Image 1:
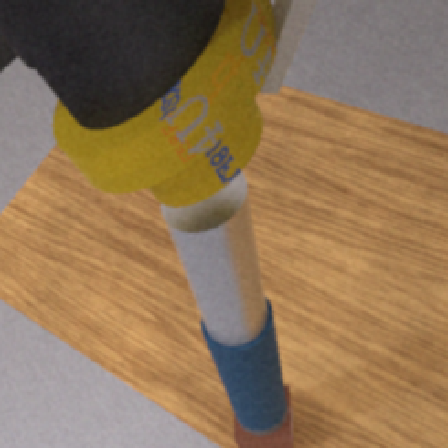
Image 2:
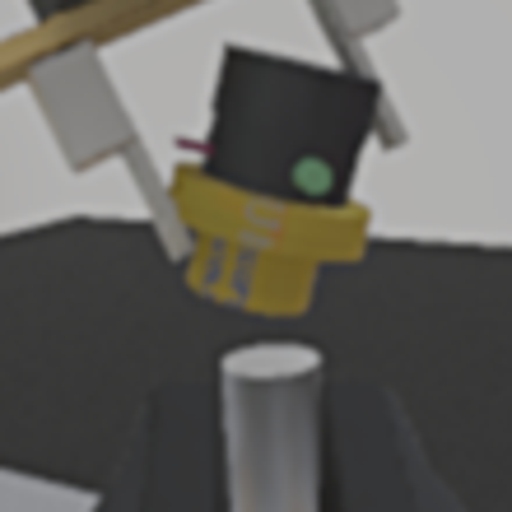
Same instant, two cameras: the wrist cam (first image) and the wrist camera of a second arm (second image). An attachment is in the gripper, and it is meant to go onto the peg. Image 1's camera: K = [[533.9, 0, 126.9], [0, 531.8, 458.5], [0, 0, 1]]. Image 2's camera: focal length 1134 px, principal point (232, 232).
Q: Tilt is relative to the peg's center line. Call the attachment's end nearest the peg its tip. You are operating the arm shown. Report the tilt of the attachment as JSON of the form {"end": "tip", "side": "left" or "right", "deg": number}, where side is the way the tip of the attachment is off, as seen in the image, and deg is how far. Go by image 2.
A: {"end": "tip", "side": "left", "deg": 17.2}
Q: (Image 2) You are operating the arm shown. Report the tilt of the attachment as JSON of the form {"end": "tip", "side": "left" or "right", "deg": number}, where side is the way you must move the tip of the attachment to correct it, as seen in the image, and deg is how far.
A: {"end": "tip", "side": "right", "deg": 17.2}
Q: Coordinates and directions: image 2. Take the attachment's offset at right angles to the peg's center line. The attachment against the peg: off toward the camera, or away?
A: away
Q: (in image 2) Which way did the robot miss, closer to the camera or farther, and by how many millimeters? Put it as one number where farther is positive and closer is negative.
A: +2.0 mm
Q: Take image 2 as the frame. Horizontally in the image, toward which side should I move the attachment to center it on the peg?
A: The right.
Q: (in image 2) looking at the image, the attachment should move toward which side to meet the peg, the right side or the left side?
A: the right side
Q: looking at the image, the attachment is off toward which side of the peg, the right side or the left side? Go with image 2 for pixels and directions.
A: the left side
